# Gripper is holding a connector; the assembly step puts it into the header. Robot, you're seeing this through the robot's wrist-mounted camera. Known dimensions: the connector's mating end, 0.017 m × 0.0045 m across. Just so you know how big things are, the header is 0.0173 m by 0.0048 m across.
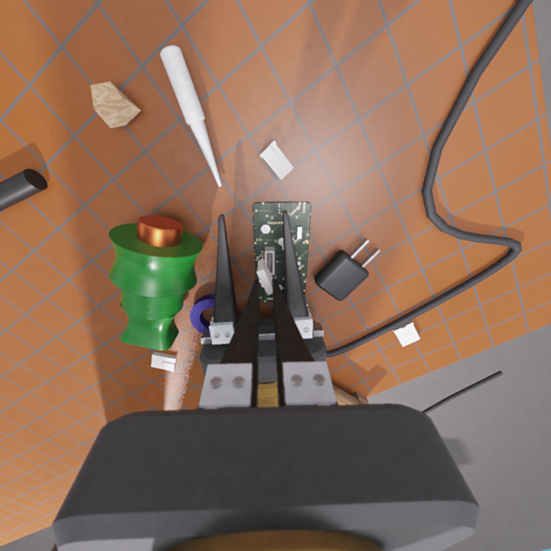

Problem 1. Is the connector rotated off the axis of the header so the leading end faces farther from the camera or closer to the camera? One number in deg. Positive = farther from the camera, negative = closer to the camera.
2

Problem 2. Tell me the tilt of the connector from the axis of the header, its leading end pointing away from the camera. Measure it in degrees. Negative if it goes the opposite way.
2

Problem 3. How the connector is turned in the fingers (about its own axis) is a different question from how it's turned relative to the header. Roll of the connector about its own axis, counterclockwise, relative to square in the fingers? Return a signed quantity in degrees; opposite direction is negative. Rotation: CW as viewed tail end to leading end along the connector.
22

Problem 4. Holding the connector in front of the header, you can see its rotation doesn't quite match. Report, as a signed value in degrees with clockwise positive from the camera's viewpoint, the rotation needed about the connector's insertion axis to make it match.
+22 degrees

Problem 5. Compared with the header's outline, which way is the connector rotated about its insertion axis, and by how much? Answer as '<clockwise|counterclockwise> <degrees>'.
counterclockwise 22

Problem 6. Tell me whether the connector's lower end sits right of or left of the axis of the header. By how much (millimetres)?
Left, 3 mm

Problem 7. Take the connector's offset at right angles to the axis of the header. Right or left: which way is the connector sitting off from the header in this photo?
left
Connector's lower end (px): [265, 269]
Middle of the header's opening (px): [269, 263]
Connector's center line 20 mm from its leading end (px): [265, 280]
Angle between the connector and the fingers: 9°
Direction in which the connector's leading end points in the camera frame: [-0.03, -0.42, 0.91]
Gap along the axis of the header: 11 mm
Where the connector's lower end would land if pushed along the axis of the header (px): [265, 263]
